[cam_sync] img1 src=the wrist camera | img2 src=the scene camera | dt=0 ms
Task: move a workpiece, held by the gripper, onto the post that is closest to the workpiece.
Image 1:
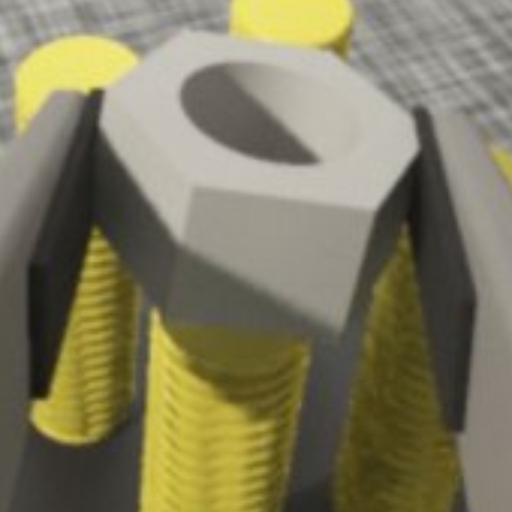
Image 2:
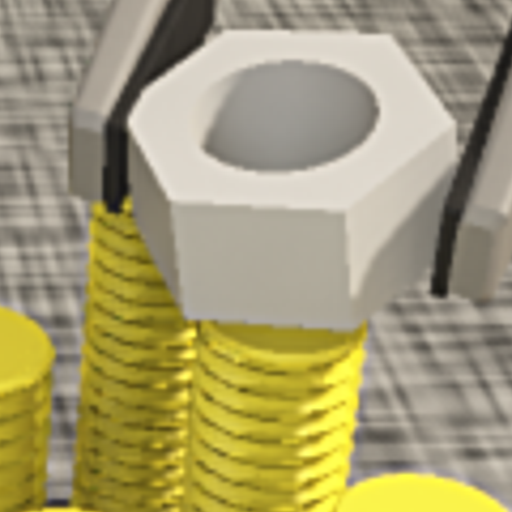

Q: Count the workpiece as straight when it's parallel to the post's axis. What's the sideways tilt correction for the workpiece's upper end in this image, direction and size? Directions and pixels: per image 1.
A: Left, 5°

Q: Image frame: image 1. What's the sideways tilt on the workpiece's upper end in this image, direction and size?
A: Right, 5°

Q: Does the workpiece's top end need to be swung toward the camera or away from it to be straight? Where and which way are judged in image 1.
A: The top end needs to be swung toward the camera.
